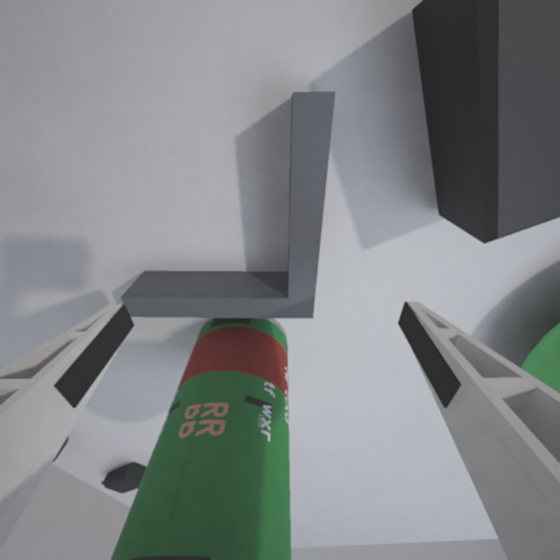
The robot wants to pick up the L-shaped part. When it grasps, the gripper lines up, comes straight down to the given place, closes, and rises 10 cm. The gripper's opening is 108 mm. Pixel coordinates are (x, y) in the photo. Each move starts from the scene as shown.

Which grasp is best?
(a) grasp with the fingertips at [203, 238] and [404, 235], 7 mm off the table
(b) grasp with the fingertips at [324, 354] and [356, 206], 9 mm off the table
(a)

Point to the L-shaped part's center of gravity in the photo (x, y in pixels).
[256, 259]
